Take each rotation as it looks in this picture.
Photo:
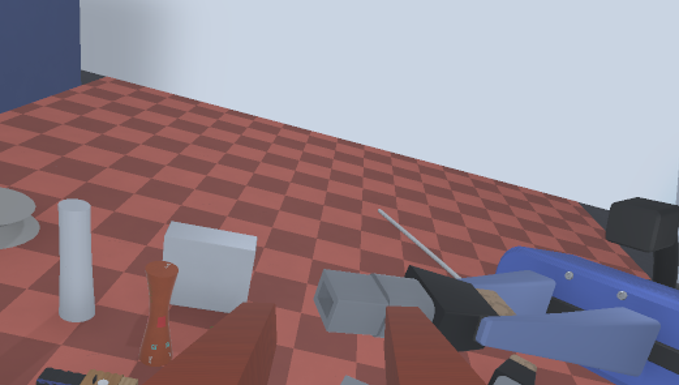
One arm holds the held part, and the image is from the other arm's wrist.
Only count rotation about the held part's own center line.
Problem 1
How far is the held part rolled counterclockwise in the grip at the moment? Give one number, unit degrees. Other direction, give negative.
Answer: -15
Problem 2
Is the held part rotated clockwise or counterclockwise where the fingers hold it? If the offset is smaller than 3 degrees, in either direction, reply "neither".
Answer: clockwise
